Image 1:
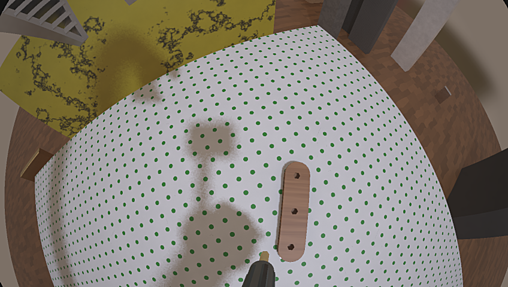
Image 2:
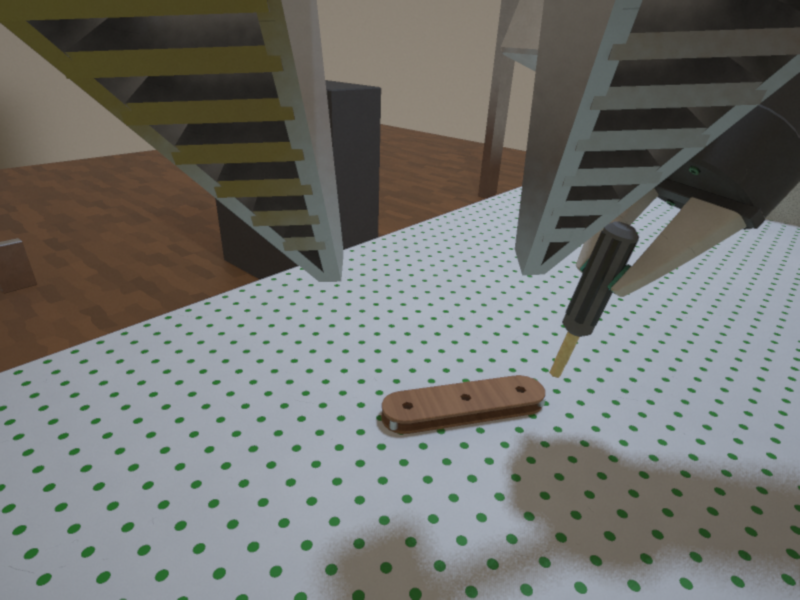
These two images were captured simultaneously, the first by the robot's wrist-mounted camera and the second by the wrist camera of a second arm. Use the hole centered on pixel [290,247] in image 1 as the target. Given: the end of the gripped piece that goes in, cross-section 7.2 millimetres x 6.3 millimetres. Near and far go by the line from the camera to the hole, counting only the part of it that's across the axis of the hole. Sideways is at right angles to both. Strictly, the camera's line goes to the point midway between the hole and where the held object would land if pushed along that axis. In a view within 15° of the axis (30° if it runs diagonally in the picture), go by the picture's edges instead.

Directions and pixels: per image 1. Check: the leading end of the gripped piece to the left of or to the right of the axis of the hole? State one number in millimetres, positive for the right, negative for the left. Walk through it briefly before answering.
Leading end at [265, 254], hole at [290, 247]
Gap along the axis ≈ 34.2 mm
Pushed straight in, it lands at [263, 246]
Its miss has a component of 27.5 px to the left
Scale that way ≈ 0.94 px/mm
Offset = 27.5 / 0.94 = 29.3 mm
Answer: -29.3
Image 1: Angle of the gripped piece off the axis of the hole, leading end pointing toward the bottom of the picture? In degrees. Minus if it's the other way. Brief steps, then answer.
Leading end at [265, 254]
50 mm back along its center line: [259, 280]
If it were straight, that would be at [269, 272]
The difference has a component of 8.0 px toward the bottom of the picture
At about 1.41 px/mm, that's 8.0 / 1.41 = 5.7 mm
Its back end leans asin(5.7 / 50) = 7° that way, so its leading end points toward the top of the picture
Answer: -7
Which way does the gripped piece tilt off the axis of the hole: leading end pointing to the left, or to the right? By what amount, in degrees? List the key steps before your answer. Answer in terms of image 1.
Leading end at [265, 254]
50 mm back along its center line: [259, 280]
If it were straight, that would be at [269, 272]
The difference has a component of 9.2 px to the left
At about 1.65 px/mm, that's 9.2 / 1.65 = 5.6 mm
Its back end leans asin(5.6 / 50) = 6° that way, so its leading end points to the right
Answer: 6° right
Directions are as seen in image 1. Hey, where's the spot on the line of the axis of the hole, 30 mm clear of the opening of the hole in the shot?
[297, 253]
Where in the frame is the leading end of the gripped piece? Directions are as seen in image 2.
[554, 374]
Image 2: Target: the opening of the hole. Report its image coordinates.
[520, 389]
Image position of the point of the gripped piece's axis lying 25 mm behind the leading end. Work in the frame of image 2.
[570, 341]
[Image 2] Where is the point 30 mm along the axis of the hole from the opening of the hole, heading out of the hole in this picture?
[528, 353]
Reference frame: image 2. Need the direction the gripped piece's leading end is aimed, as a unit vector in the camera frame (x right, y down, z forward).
[-0.19, 0.83, 0.52]
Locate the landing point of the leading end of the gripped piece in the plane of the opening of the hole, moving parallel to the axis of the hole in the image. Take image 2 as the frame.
[544, 418]
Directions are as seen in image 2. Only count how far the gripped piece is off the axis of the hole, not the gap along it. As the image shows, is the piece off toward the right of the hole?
Yes
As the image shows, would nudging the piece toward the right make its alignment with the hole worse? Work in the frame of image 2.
Yes
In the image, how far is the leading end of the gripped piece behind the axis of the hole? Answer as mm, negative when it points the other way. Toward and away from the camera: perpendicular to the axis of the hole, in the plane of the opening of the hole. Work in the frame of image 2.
-23.0
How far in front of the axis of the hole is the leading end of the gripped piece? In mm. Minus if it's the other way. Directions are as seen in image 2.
23.0
